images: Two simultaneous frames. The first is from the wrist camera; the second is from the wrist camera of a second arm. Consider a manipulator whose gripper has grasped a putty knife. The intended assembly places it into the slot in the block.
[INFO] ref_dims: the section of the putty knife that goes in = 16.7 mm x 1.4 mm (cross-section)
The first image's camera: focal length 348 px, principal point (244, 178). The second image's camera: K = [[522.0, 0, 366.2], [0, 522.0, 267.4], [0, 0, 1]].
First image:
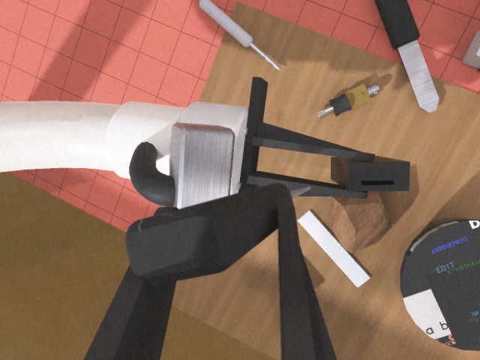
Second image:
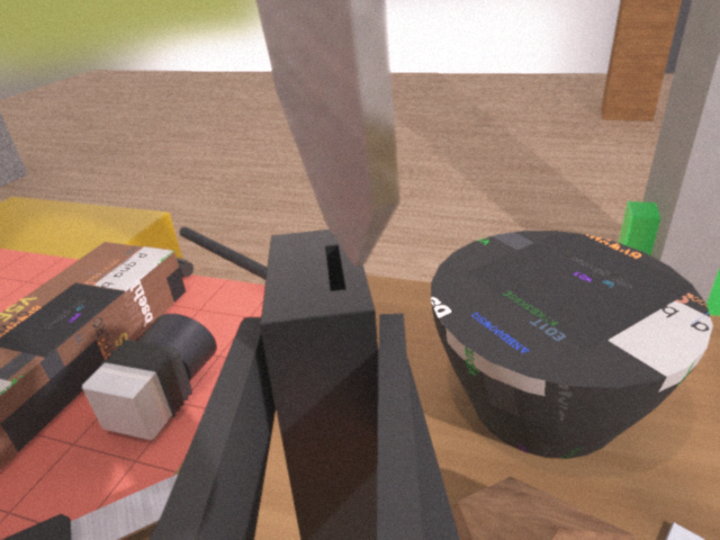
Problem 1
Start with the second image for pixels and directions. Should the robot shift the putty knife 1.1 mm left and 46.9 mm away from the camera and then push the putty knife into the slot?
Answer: Not yet. Swing the putty knife's rear end 3.3 degrees right and 15.1 degrees away from the camera, pivoting on its tip. Roll it 15.6 degrees clockwise, as seen from its rear end. Then make that move, and guide it straight in.
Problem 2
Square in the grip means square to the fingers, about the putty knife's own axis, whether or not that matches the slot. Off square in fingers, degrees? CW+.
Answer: -15.1°
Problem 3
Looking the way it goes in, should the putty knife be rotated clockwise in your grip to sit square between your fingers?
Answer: Yes
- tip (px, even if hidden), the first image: (296, 190)
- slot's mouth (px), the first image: (377, 182)
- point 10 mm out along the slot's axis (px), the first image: (383, 185)
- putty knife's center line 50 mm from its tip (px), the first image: (271, 201)
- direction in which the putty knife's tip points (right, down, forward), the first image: [0.33, -0.06, 0.94]
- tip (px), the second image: (343, 241)
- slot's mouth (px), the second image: (334, 265)
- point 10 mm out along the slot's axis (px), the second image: (328, 210)
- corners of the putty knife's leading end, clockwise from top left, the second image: (324, 221), (333, 218), (364, 263), (355, 267)
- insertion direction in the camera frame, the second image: [0.07, 0.90, 0.44]
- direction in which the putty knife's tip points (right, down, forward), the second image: [0.10, 0.74, 0.66]
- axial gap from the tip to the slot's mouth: 24.2 mm
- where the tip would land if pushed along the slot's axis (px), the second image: (367, 490)
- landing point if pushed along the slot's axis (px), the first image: (293, 183)
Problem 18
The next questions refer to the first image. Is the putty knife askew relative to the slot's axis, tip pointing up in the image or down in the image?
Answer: down
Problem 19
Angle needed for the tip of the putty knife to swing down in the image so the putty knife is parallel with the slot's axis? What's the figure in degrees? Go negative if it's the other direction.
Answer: -3.3
